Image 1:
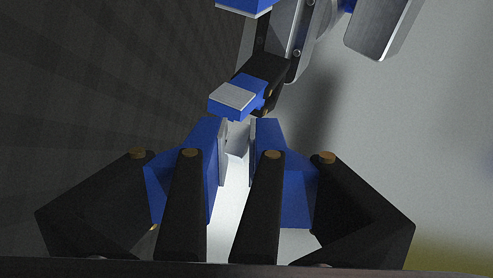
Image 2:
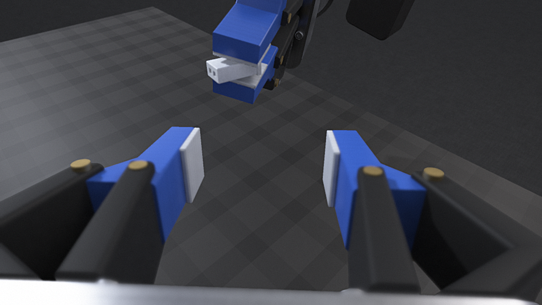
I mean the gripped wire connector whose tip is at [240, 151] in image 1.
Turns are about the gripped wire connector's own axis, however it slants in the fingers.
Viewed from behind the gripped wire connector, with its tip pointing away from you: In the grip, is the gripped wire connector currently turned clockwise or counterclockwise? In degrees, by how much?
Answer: clockwise, 16 degrees
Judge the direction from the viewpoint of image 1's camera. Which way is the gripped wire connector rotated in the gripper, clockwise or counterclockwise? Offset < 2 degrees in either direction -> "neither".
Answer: clockwise
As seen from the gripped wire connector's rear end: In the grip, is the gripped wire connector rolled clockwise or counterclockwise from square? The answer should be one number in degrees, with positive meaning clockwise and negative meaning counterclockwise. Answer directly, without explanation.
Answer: 16
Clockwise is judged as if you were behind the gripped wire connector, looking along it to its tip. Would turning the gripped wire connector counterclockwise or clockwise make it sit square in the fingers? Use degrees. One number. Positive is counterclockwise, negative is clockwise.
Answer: 16
